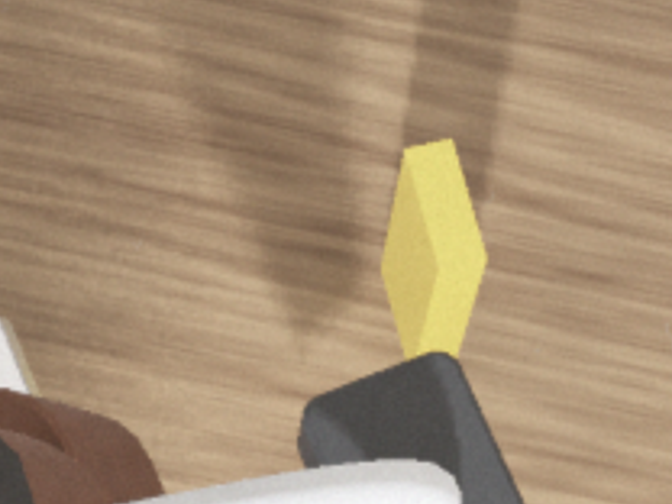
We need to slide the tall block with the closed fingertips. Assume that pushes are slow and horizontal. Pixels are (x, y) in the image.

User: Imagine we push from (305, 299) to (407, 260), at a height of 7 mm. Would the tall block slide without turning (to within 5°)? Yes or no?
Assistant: No
